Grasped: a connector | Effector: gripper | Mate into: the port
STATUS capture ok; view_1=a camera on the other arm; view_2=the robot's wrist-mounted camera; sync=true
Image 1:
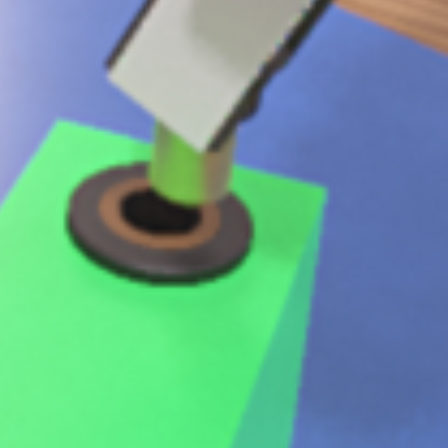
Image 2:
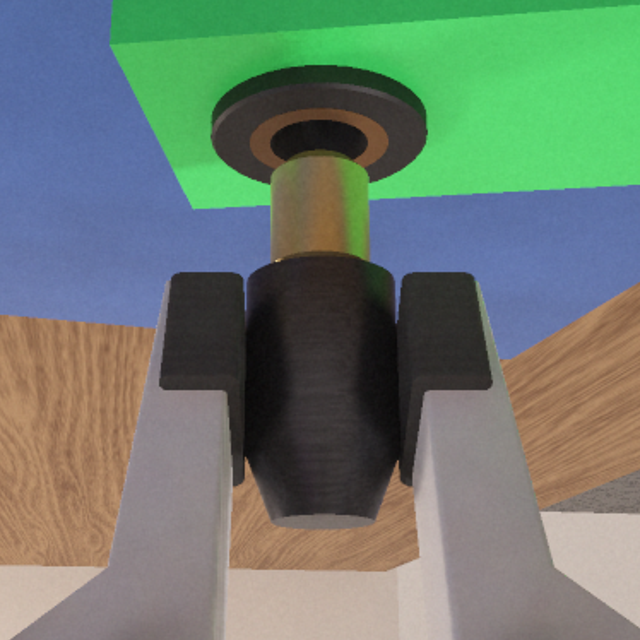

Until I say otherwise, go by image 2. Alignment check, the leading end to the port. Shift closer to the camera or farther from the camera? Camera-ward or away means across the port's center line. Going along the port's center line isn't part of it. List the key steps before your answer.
Image 2: leading end at (319, 166), port at (318, 144)
Image 1: leading end at (188, 189), port at (160, 212)
Let g be the gap along the axis, d the offset away from image 2's camera, and s the offset to the right in image 2
s ≈ 0.0 mm
In image 2 it looks 2.4 mm out along the axis: 0.88 g + 0.48 d = 2.4
In image 1 it looks 3.4 mm across the axis (right is positive): -0.95 d - 0.31 s = 3.4
Solving: g = 4.7 mm, d = -3.6 mm
So: Farther
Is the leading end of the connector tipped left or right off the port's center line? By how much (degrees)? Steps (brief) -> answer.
Leading end at (319, 166)
30 mm back along its center line: (322, 432)
If it were straight, that would be at (322, 432)
The difference has a component of 0.0 px left
At about 9.89 px/mm, that's 0.0 / 9.89 = 0.0 mm
Its tail end leans asin(0.0 / 30) = 0° that way
So: 0°
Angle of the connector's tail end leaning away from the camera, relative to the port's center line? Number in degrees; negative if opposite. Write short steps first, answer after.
Leading end at (319, 166)
30 mm back along its center line: (322, 432)
If it were straight, that would be at (322, 432)
The difference has a component of 0.1 px closer to the camera
At about 2.23 px/mm, that's 0.1 / 2.23 = 0.0 mm
Its tail end leans asin(0.0 / 30) = 0° that way
So: 0
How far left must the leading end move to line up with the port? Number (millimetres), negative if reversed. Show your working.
Leading end at (319, 166), port at (318, 144)
Gap along the axis ≈ 4.7 mm
Pushed straight in, it lands at (319, 128)
Its miss has a component of 0.3 px right
Scale that way ≈ 8.8 px/mm
Offset = 0.3 / 8.8 = 0.0 mm
So: 0.0
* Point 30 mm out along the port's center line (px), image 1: (182, 7)
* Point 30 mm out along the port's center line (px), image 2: (321, 396)
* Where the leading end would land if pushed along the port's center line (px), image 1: (185, 220)
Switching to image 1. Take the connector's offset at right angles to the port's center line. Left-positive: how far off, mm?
-3.4 mm
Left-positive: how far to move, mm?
3.4 mm
